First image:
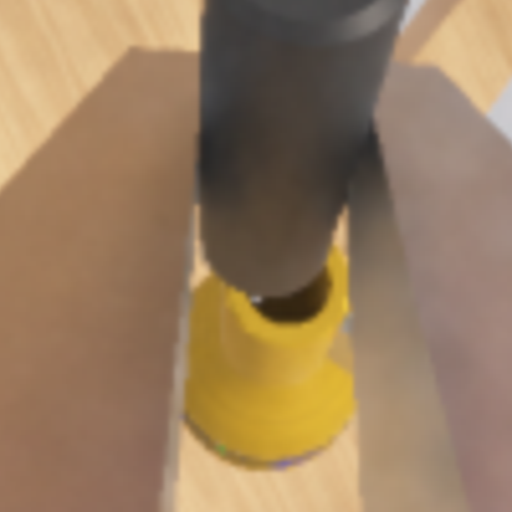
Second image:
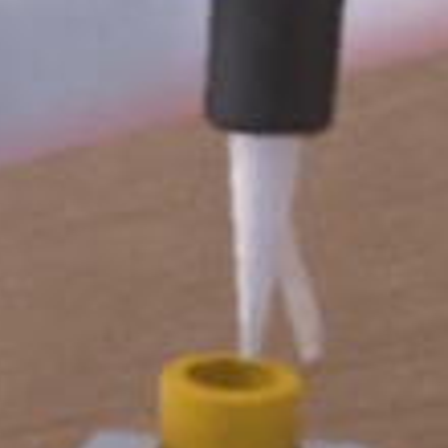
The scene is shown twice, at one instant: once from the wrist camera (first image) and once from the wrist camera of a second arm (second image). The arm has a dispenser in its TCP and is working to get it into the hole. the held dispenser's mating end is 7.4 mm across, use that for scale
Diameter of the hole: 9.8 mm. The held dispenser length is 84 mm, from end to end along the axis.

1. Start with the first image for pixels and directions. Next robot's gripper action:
Shift the dispenser 3.5 mm right and 1.5 mm toward the top of the picture. Then guide it straight in.
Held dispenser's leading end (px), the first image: (256, 293)
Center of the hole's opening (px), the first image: (287, 282)
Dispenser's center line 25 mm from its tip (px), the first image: (266, 230)
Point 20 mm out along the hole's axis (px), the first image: (300, 232)
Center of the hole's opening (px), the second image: (231, 374)
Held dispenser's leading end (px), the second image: (250, 358)
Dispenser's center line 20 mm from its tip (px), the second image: (265, 164)
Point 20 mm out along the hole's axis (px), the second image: (244, 176)
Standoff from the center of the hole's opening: 0.7 mm
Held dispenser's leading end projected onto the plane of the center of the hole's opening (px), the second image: (250, 365)
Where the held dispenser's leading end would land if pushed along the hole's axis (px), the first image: (256, 295)
